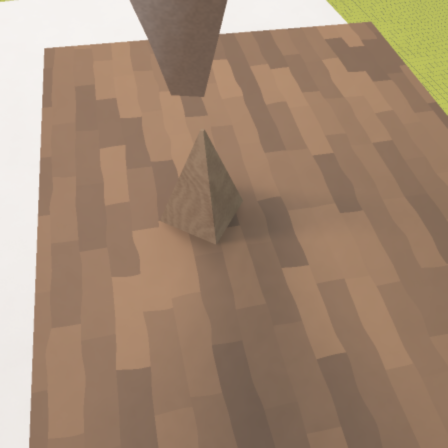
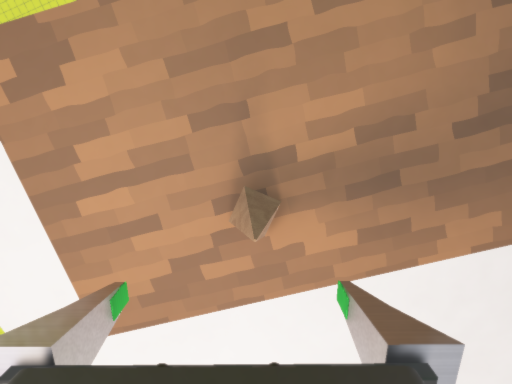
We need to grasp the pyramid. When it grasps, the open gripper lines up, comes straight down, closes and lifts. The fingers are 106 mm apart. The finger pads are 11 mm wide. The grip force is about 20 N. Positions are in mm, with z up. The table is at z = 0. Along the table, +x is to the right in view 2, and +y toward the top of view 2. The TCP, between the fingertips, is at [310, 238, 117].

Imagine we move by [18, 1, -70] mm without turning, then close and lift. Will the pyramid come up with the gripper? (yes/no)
yes

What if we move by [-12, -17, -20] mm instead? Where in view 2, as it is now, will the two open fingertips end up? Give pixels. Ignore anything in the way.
[127, 295] and [305, 294]

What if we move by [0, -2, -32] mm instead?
[152, 261] and [320, 260]

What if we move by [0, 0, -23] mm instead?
[146, 266] and [325, 266]

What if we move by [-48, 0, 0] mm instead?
[33, 291] and [243, 290]

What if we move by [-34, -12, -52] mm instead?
[116, 260] and [266, 260]

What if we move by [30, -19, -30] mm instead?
[200, 287] and [366, 286]

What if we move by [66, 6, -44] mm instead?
[257, 241] and [416, 240]
